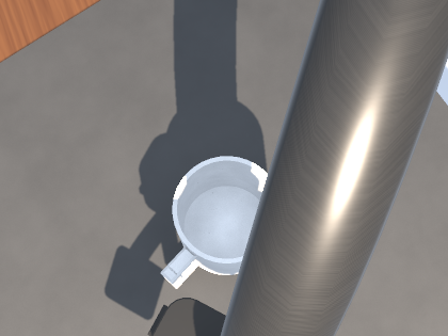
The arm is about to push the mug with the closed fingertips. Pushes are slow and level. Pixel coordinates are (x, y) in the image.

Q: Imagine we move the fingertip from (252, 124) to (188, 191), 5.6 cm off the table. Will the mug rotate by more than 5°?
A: Yes.
